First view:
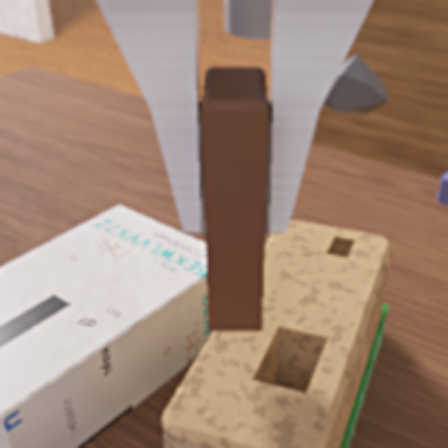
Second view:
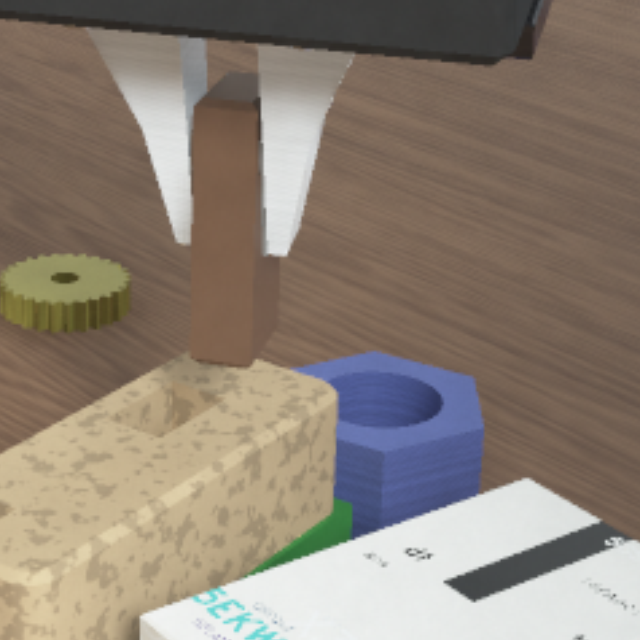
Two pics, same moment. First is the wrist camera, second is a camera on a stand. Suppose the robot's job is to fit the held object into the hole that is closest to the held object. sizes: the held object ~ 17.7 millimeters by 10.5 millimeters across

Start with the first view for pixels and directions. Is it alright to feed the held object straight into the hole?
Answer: No. Twist the held object 20° clockwise, as seen from its upper end. Shift the held object 12.1 mm right. Then guide it straight in.
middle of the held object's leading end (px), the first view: [235, 308]
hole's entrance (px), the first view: [291, 357]
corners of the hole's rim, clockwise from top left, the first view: [278, 326], [328, 337], [306, 393], [251, 379]
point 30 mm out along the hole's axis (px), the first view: [299, 238]
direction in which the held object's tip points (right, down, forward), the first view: [0.00, 0.77, 0.63]
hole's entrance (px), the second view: [166, 408]
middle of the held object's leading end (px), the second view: [234, 347]
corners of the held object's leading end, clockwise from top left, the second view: [224, 327], [269, 333], [245, 369], [198, 362]
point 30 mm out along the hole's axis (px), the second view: [167, 247]
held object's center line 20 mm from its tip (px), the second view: [237, 237]
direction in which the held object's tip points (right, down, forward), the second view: [-0.02, 0.92, 0.40]
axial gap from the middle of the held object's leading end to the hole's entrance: 13.4 mm
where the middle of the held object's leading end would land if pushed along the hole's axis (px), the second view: [233, 418]
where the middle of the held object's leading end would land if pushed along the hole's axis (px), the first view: [235, 357]

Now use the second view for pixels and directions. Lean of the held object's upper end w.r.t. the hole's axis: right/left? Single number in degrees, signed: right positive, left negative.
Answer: 0
